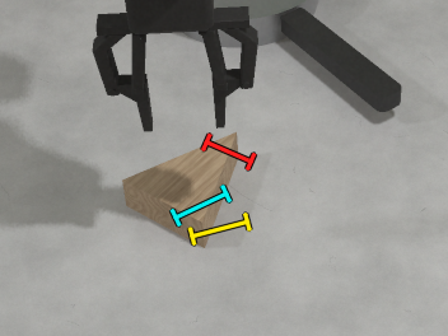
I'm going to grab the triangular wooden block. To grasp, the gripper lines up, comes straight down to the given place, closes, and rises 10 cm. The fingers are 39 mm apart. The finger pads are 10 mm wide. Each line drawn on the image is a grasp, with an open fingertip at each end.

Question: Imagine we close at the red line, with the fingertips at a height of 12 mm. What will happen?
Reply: It's held firmly, and lifts cleanly.
